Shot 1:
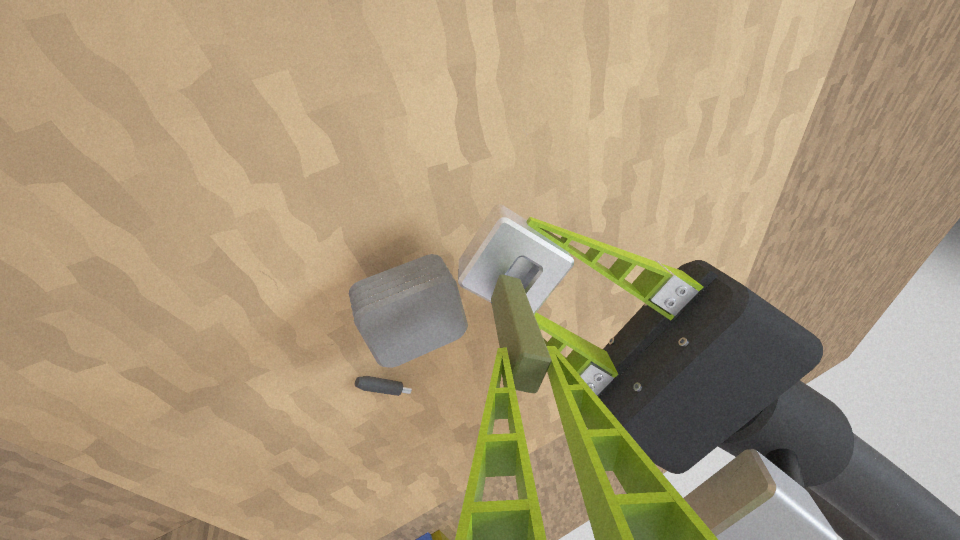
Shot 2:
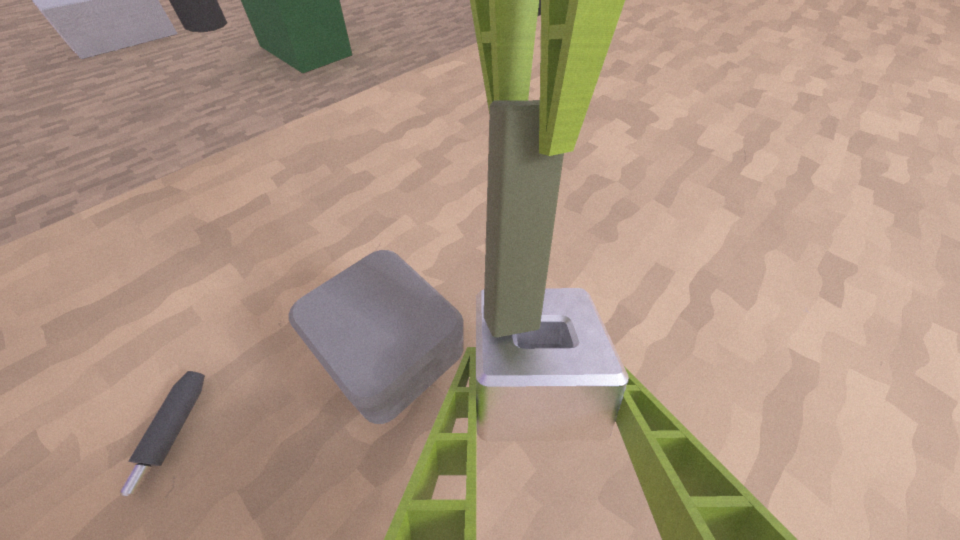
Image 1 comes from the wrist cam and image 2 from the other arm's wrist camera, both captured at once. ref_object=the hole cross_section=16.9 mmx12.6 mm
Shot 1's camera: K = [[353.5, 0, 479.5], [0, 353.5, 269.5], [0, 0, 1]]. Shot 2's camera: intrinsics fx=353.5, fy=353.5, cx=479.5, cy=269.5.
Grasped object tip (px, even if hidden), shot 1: (505, 289)
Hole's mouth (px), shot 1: (521, 276)
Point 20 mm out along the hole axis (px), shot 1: (528, 296)
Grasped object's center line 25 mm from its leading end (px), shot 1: (512, 315)
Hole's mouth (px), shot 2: (543, 330)
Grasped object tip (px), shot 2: (511, 324)
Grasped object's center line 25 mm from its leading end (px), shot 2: (516, 255)
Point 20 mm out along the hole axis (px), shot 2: (550, 276)
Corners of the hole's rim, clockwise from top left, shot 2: (514, 318), (566, 317), (575, 344), (518, 345)
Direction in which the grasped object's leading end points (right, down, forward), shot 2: [-0.02, 0.86, 0.52]
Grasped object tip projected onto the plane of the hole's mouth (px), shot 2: (511, 325)
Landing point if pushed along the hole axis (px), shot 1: (505, 289)

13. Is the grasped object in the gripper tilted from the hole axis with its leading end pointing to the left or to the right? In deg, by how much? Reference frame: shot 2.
1° left

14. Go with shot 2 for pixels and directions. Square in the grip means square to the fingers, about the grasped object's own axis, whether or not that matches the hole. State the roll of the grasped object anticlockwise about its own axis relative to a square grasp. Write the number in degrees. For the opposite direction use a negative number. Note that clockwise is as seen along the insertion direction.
-18

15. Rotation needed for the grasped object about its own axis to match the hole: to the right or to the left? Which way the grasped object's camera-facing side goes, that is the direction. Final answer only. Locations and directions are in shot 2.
Left

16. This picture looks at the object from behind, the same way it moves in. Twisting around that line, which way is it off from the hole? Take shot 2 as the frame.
Counterclockwise.

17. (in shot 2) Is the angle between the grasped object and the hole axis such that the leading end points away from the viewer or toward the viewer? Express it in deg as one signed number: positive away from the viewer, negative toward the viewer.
0

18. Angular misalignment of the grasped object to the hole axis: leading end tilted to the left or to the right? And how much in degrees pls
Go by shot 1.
1° left

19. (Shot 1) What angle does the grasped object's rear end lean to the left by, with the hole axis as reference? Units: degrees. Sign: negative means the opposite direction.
-1
